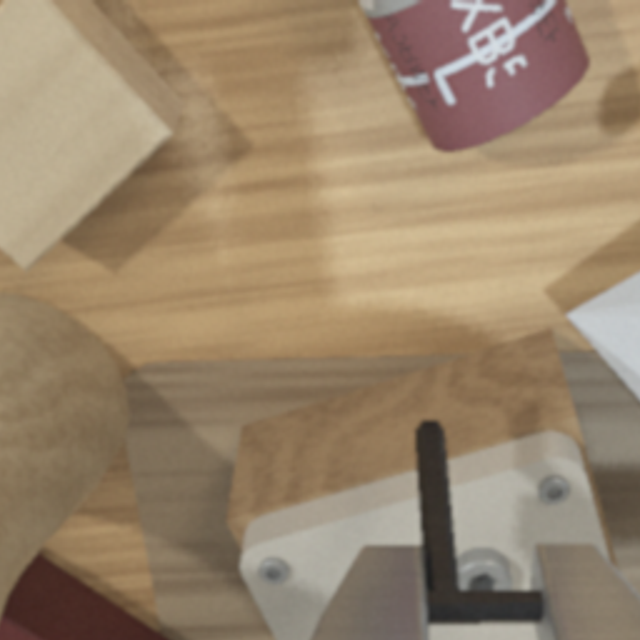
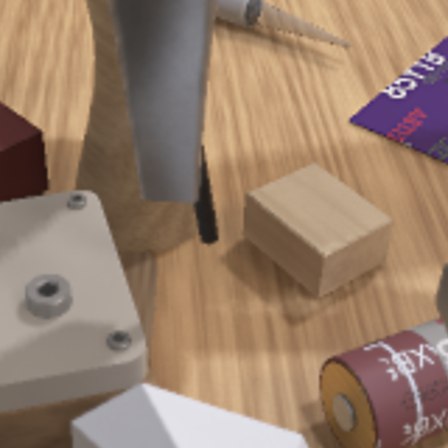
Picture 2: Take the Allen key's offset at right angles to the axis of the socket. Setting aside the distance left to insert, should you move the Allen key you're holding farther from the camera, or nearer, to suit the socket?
Nearer
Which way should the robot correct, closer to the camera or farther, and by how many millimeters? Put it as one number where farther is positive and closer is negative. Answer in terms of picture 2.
-5.0 mm
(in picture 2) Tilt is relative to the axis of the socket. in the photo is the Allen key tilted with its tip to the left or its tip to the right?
right
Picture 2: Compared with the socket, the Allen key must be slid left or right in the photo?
Left
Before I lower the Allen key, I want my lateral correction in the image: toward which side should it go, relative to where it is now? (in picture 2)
The left.
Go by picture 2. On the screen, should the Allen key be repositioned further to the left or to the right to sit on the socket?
It should be repositioned further to the left.
